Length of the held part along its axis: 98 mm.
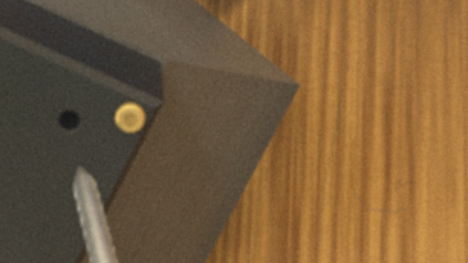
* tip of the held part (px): x=79, y=167
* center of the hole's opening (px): x=69, y=121
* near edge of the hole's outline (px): x=70, y=111
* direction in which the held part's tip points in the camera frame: [-0.21, -0.25, 0.95]
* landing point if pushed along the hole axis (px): x=85, y=117
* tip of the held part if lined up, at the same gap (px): x=61, y=171
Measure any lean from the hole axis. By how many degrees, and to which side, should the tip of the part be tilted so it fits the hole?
11° to the right
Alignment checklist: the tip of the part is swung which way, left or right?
left
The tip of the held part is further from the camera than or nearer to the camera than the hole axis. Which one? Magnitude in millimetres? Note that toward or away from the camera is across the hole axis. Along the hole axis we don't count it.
1.3 mm nearer
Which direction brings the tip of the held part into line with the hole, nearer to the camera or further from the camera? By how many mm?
1.3 mm further
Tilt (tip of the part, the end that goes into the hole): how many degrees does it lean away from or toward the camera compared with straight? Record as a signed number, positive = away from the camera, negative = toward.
-4°
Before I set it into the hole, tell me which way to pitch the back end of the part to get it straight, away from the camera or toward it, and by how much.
Toward the camera by 4°
